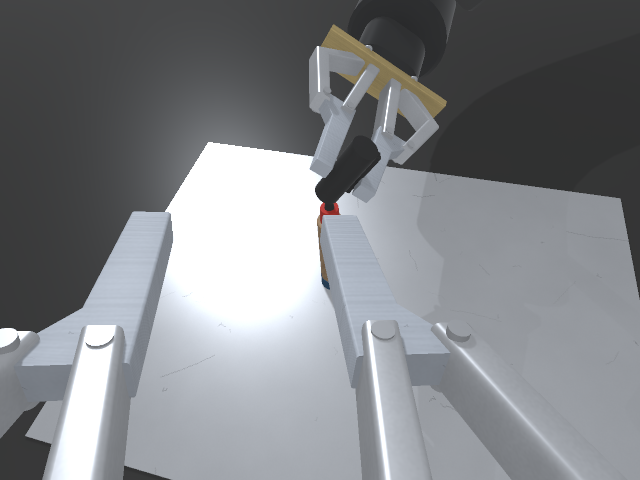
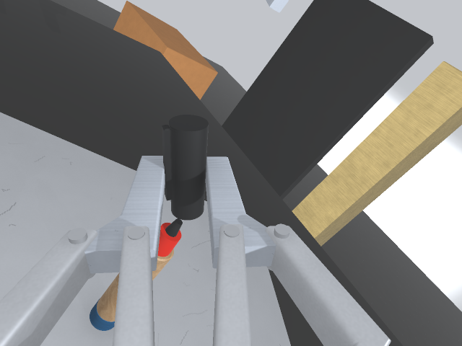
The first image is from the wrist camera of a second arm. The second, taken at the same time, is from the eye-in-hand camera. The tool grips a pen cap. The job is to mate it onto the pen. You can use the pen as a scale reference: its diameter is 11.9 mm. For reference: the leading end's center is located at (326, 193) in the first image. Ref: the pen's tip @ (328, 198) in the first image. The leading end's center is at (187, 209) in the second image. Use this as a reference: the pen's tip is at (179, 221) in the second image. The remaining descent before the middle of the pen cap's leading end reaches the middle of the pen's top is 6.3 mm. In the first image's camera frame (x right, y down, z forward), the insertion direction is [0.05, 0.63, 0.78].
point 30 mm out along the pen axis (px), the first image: (326, 158)
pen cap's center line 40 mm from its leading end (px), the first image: (363, 150)
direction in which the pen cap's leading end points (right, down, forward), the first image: [-0.44, 0.45, 0.78]
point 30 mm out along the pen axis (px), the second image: (216, 174)
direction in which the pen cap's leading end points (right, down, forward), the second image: [-0.09, 0.83, 0.56]
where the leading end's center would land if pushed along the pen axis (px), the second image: (180, 218)
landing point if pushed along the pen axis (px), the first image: (326, 201)
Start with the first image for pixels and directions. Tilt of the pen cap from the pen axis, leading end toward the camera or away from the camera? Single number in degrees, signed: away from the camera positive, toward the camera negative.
10
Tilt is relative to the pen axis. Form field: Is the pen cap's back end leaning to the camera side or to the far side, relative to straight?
The back end leans 10° to the camera side.
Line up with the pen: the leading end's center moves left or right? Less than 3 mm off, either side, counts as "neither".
neither
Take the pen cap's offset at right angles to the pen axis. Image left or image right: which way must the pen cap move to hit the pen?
Image right
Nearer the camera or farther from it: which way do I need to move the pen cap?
Farther from it.
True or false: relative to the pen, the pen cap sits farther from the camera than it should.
False
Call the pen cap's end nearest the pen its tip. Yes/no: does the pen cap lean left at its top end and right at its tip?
no
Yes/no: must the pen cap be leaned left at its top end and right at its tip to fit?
yes
